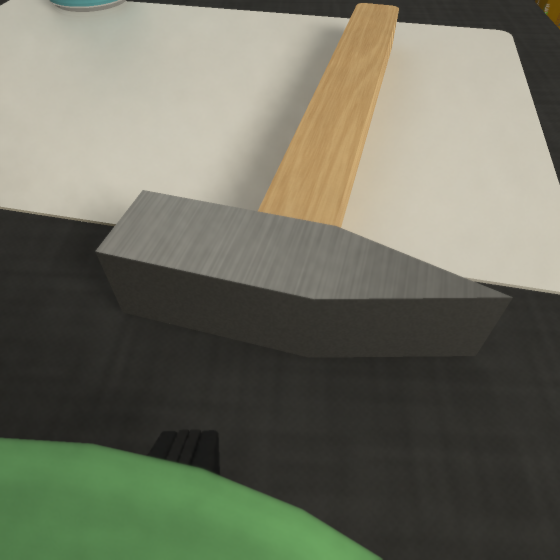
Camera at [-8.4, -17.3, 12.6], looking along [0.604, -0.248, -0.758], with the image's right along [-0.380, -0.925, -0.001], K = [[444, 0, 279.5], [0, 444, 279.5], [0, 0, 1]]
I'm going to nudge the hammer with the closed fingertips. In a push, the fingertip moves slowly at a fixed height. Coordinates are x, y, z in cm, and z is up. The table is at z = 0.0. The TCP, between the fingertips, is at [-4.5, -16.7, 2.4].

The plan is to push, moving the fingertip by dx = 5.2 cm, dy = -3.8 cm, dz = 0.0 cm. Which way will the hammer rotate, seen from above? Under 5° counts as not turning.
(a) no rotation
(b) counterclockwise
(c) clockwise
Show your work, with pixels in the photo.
The push goes from [191, 464] to [267, 259].
In the photo, it goes mostly up.
The center of mass is at [277, 251]. Projected to the push's height, it's at [277, 231].
The push's line passes through the center of mass.
Pushing up, through the center of mass, slides it with almost no turn.
Answer: a
